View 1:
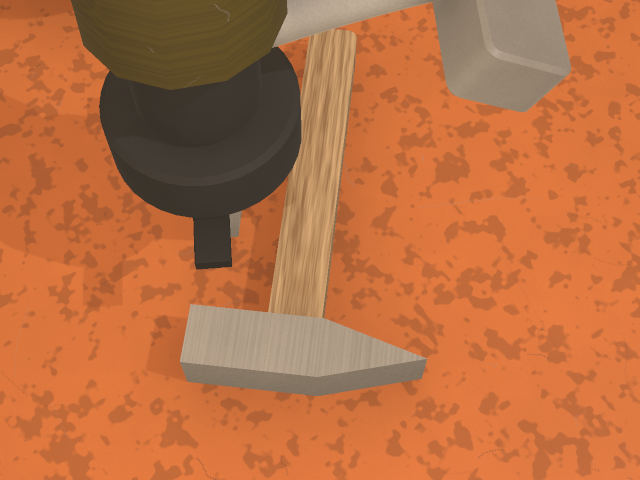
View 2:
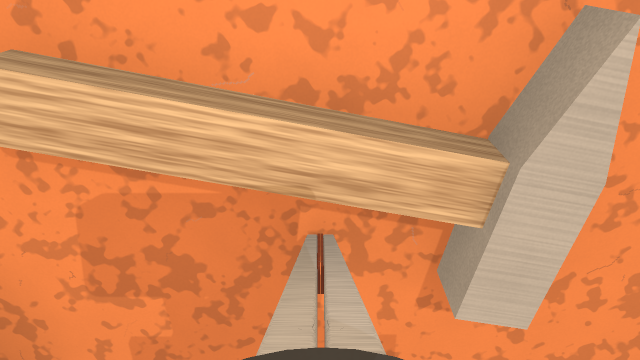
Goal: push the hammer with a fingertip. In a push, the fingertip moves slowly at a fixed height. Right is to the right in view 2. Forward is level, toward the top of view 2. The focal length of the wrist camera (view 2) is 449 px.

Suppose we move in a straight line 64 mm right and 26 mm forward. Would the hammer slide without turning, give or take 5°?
Yes.

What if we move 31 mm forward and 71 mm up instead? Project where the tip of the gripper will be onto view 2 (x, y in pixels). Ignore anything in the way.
(322, 337)

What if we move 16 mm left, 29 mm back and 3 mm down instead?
(278, 305)

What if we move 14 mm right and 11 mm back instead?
(358, 271)
